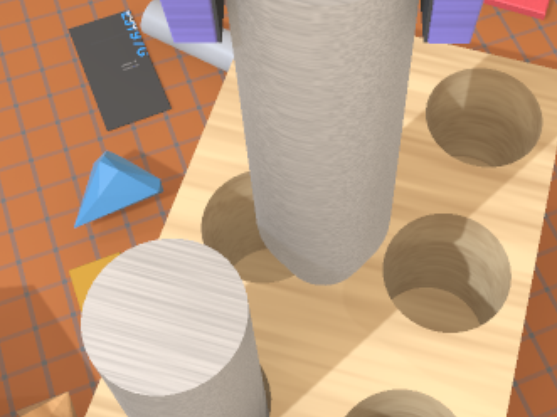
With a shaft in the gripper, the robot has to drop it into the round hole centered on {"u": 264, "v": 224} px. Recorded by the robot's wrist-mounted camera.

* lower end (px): (323, 246)
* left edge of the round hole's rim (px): (201, 228)
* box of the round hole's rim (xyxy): [201, 169, 327, 282]
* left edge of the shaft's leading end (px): (281, 249)
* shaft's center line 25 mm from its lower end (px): (323, 200)
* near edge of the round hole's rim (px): (267, 282)
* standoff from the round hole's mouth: 15.4 mm
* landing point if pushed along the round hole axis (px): (323, 270)

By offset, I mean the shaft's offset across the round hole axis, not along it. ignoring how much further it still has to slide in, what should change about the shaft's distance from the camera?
make it farther

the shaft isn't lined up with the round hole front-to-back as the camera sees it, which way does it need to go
back, away from the camera
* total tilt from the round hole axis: 0.0°
